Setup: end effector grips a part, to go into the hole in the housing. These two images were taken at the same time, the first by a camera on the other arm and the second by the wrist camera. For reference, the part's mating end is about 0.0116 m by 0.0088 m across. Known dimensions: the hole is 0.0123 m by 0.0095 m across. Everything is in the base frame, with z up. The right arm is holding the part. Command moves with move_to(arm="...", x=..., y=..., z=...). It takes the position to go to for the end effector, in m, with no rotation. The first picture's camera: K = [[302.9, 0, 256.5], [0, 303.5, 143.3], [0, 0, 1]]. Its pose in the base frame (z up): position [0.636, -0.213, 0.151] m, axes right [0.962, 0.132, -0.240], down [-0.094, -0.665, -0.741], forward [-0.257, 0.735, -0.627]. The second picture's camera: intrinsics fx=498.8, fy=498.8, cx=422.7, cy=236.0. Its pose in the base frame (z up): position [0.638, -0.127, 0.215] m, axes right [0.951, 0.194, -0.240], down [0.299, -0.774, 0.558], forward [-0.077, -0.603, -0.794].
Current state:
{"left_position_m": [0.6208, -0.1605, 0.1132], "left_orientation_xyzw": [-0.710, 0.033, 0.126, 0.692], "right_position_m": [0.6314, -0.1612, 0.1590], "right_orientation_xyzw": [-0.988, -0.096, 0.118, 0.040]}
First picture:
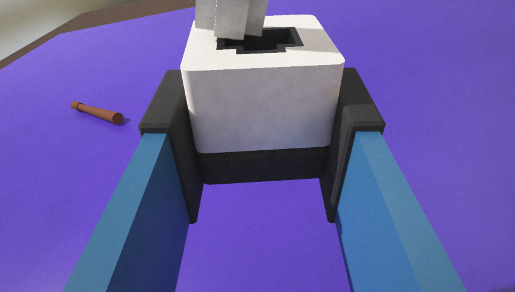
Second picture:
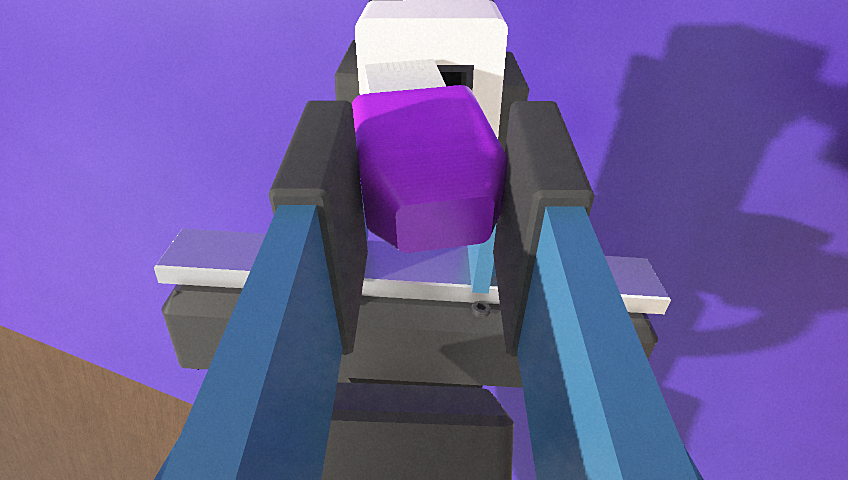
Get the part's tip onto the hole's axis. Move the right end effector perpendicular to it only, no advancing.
move_to(arm="right", x=0.6370, y=-0.1629, z=0.1578)
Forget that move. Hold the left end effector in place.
move_to(arm="left", x=0.6208, y=-0.1605, z=0.1132)
